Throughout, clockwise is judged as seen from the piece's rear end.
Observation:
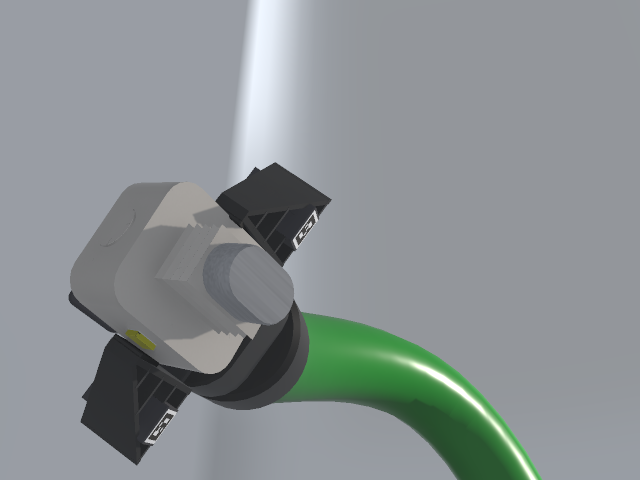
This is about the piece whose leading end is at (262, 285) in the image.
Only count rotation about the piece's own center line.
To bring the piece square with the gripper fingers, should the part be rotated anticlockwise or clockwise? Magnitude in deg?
3.3° clockwise
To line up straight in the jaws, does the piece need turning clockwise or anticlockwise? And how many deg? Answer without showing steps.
3.3° clockwise
